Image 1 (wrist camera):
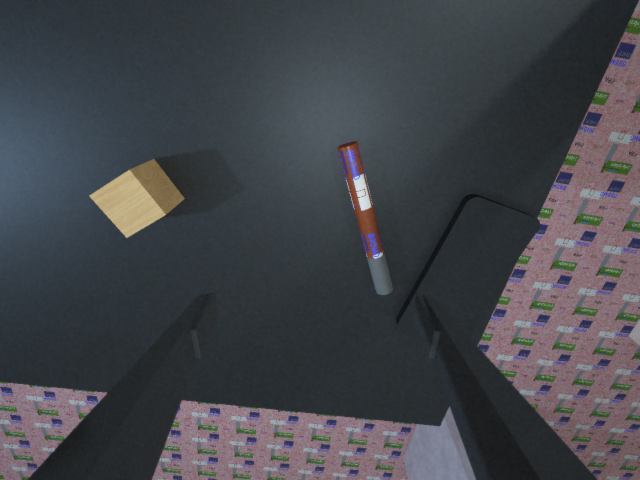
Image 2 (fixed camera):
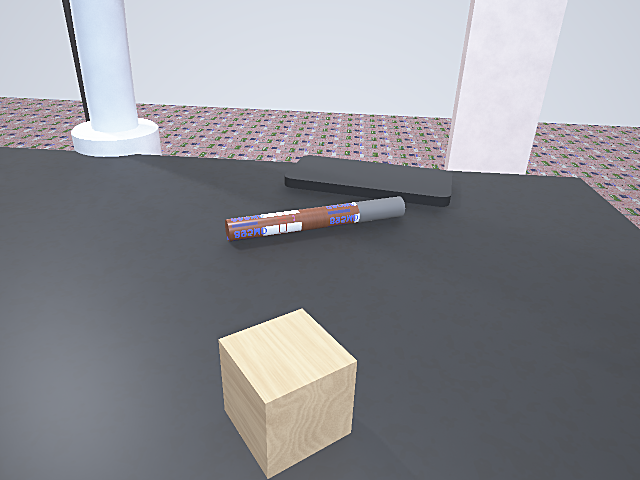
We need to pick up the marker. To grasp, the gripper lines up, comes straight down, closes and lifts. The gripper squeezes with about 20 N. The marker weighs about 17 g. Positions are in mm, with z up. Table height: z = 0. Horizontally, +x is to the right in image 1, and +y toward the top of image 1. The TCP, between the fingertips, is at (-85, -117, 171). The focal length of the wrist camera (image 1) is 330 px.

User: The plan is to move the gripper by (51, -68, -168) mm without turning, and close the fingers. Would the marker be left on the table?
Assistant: No

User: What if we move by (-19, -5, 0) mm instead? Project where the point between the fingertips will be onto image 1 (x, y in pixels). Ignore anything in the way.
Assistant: (266, 316)

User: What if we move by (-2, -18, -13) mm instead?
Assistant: (310, 320)
